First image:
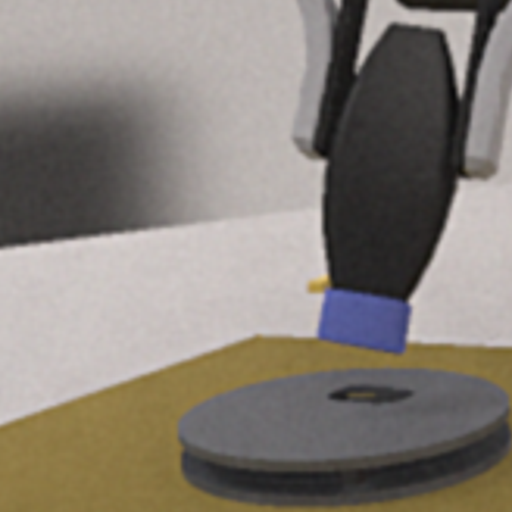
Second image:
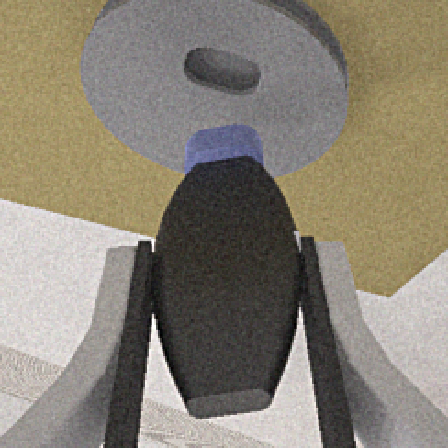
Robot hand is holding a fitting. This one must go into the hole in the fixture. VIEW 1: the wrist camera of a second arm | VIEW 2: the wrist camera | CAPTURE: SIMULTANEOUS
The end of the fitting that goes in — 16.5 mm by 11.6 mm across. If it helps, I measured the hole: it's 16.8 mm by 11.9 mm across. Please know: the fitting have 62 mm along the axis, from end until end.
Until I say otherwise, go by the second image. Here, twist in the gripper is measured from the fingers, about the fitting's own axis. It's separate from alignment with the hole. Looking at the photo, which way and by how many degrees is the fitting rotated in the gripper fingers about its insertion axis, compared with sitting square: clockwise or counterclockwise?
counterclockwise, 10°

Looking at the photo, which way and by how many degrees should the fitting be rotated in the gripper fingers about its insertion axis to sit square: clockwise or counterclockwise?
clockwise, 10°

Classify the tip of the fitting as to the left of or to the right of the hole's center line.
right

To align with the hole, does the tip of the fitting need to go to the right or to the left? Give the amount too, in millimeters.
4 mm left

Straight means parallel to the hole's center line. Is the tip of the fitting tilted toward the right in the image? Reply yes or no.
no

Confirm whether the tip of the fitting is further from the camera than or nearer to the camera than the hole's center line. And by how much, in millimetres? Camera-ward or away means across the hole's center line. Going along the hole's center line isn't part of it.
10 mm further

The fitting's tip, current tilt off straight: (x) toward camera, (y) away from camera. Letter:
y

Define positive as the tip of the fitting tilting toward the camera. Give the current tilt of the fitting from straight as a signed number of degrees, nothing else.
-20

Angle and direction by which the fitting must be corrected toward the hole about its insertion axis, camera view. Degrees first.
26° clockwise

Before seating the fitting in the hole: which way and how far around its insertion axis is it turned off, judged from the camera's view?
counterclockwise 26°
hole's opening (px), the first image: [371, 393]
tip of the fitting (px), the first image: [360, 346]
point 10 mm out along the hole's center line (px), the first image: [366, 343]
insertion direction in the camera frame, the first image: [0.08, 0.99, 0.06]
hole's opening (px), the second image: [222, 73]
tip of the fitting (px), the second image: [224, 147]
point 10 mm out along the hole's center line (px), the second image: [214, 106]
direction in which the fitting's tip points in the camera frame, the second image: [-0.04, -0.55, 0.84]
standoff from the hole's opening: 12 mm
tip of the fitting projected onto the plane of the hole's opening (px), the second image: [232, 108]
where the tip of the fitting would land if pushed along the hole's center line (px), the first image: [365, 409]
